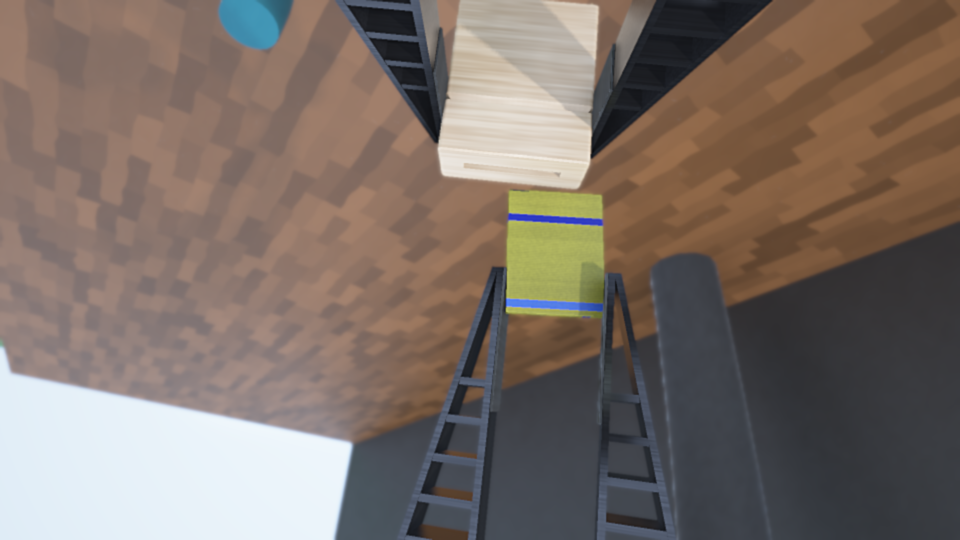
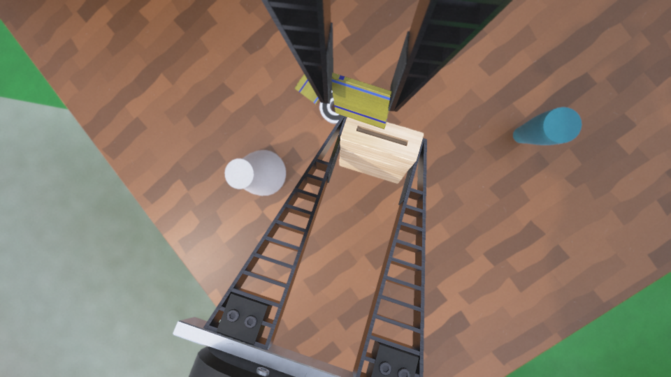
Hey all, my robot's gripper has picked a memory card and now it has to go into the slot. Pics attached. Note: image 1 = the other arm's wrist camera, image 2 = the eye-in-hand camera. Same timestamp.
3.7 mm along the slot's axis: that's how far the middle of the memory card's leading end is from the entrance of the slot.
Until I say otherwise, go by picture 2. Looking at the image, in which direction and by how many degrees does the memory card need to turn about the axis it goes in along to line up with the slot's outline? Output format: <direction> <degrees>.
counterclockwise 3.5
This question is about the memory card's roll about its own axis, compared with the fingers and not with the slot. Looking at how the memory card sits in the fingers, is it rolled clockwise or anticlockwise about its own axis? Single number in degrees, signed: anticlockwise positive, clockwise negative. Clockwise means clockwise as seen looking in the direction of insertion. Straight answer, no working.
-14.2
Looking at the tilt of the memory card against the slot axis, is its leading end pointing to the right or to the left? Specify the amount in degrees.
right, 4.0°
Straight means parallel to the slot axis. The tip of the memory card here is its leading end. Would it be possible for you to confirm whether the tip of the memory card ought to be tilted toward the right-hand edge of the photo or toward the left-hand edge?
It ought to be tilted toward the left-hand edge.
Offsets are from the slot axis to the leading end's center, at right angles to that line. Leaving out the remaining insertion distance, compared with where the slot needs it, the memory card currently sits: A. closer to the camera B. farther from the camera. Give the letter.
B
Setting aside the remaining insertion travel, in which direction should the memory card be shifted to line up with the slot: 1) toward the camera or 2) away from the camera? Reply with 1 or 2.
1
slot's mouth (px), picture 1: [511, 170]
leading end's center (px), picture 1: [555, 193]
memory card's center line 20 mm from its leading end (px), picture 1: [555, 267]
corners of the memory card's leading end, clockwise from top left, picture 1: [509, 188], [602, 194], [599, 197], [508, 192]
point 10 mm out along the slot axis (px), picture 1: [507, 206]
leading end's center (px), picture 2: [360, 119]
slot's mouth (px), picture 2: [382, 135]
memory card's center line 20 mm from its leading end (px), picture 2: [360, 99]
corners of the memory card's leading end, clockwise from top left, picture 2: [337, 109], [385, 125], [384, 129], [335, 113]
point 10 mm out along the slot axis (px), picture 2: [385, 127]
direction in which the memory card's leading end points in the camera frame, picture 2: [0.07, 0.22, 0.97]
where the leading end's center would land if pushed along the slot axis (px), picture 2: [360, 122]
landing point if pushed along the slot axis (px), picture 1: [556, 180]
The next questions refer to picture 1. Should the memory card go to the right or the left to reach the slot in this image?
The left
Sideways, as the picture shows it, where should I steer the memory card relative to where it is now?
Further left
